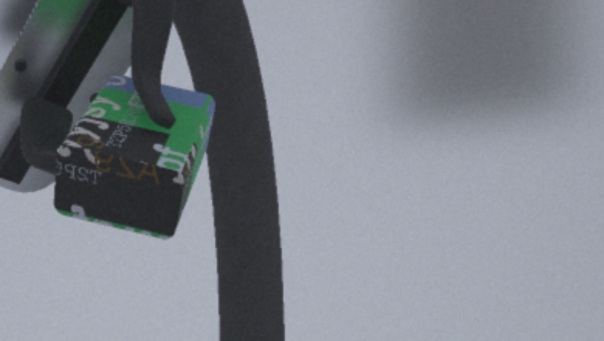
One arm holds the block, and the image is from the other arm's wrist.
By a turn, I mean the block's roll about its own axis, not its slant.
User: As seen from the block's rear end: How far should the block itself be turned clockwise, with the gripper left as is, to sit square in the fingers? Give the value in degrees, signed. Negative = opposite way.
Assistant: -25
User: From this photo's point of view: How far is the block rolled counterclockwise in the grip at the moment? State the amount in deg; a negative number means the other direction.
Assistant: +25
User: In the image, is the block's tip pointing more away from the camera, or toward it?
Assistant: toward
